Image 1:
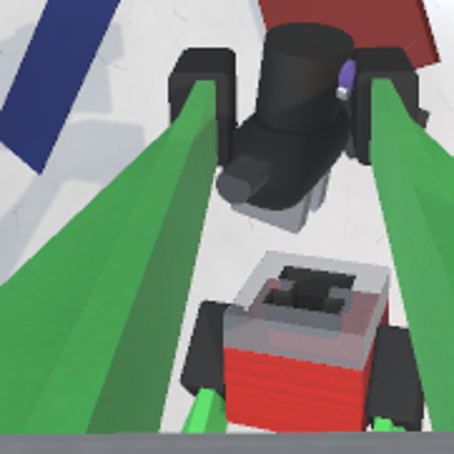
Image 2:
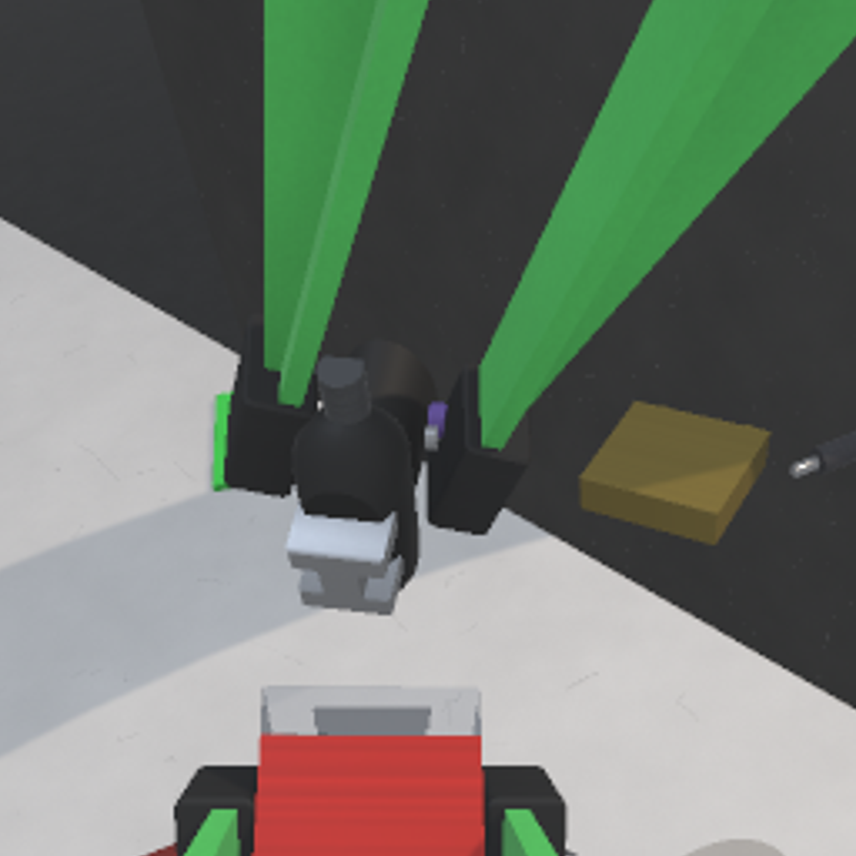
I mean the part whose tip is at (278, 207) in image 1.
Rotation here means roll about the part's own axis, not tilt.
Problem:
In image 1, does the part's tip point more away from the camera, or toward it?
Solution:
away
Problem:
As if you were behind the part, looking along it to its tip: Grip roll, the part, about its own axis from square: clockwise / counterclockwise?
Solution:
clockwise
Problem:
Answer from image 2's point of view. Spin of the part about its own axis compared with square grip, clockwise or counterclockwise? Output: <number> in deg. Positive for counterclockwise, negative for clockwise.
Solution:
23
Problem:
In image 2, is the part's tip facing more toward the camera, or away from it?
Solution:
toward
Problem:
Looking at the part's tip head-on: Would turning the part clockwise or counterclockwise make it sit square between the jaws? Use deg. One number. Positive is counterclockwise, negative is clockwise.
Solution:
-23
